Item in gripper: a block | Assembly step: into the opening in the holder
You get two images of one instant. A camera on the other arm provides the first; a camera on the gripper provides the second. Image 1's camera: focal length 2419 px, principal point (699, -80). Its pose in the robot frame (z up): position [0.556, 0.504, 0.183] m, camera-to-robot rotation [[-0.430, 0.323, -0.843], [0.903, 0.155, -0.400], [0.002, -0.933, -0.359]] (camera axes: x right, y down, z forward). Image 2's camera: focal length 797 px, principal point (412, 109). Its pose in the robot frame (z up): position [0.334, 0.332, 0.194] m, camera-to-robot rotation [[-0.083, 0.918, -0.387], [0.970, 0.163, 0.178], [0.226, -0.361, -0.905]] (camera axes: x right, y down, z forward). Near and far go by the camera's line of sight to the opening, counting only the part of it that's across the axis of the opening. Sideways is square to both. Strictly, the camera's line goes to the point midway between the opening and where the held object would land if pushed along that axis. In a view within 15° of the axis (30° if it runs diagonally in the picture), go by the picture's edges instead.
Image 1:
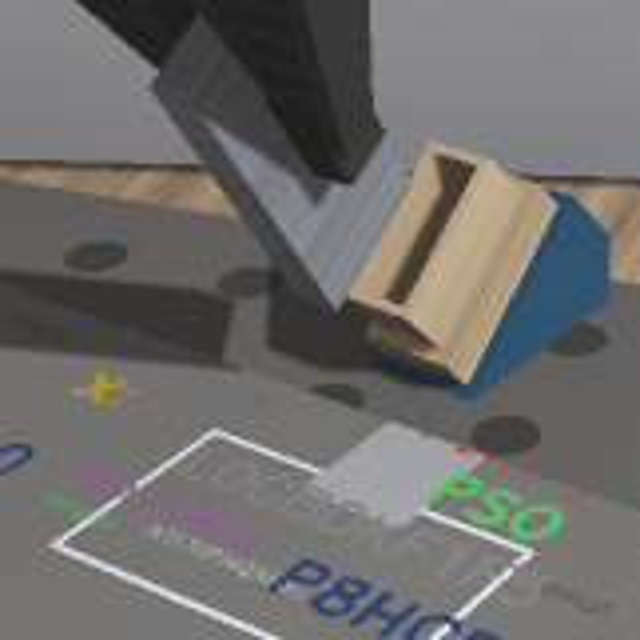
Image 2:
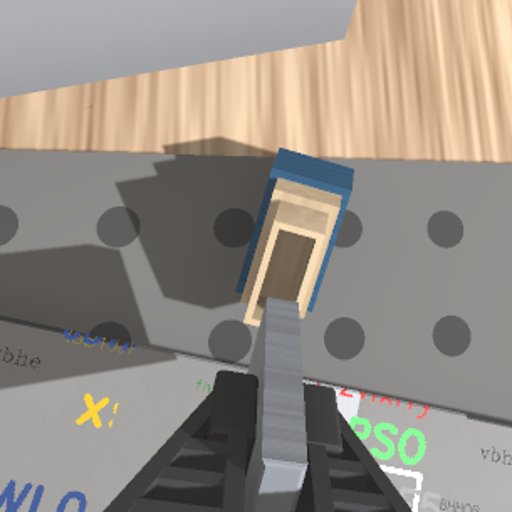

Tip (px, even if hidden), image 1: (357, 242)
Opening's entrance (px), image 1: (419, 227)
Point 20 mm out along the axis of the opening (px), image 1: (351, 162)
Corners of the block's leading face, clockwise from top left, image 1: (377, 178), (407, 188), (337, 308), (306, 297)
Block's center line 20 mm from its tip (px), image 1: (306, 162)
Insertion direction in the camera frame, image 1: [0.35, 0.52, 0.78]
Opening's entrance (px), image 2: (283, 279)
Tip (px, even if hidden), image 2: (270, 344)
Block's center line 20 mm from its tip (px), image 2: (269, 401)
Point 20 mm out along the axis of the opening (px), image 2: (270, 333)
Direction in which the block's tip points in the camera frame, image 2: [-0.16, -0.20, 0.97]
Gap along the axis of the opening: 12 mm
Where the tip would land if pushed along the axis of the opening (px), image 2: (278, 312)
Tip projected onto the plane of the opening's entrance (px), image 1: (398, 279)

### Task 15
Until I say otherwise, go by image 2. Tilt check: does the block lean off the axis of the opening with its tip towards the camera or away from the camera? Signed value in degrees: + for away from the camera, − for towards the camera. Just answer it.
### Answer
6.8

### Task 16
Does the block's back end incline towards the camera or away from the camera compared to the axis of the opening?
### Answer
Towards

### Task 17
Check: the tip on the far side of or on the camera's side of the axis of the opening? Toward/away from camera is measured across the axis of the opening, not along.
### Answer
Far side

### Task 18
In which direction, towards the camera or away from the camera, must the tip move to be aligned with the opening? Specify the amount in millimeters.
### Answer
8 mm towards

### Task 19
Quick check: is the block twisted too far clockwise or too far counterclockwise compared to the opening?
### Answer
counterclockwise

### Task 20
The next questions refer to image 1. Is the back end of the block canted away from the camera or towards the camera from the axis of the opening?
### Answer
Towards
